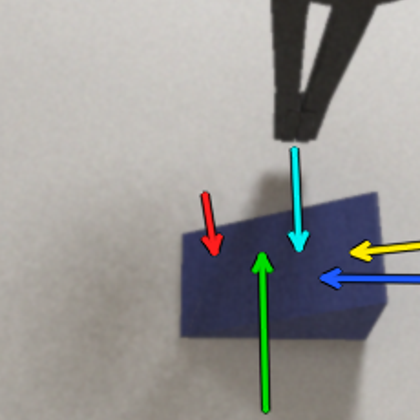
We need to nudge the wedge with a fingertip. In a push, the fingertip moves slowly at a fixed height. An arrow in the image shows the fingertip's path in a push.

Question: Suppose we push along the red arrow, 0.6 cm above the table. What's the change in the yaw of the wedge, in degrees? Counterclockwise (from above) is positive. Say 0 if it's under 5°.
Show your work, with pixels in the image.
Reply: The push goes from (205, 194) to (214, 252).
In the image, it goes mostly down.
The center of mass is at (301, 273). Projected to the push's height, it's at (299, 281).
The push's line passes left of the center of mass.
Pushing down, left of the center of mass, turns it counterclockwise.
Answer: 17
